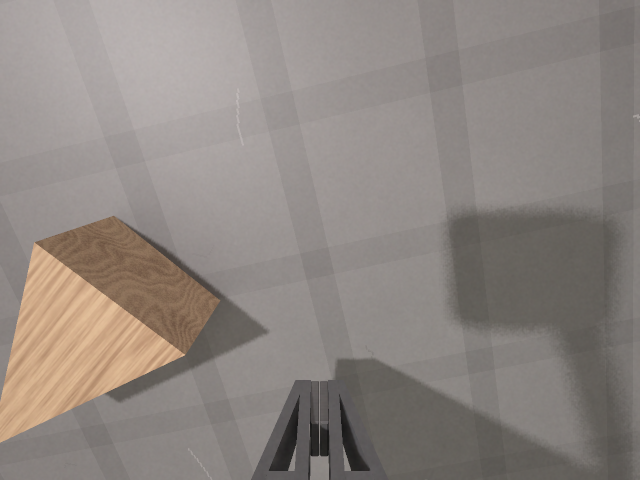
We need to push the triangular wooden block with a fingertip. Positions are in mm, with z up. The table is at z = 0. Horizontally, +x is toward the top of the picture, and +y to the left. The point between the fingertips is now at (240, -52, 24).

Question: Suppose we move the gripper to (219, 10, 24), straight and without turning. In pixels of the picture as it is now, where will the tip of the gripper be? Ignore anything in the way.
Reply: (122, 452)

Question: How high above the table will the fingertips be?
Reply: 24 mm

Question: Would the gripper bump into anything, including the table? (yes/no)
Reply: no

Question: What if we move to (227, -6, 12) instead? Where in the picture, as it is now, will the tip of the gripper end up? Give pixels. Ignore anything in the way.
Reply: (185, 401)

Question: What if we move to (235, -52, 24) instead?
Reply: (319, 408)

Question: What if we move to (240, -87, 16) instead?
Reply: (426, 379)

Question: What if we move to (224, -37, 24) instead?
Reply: (272, 439)

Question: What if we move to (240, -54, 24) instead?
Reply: (325, 396)

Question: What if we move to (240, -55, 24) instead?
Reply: (329, 395)
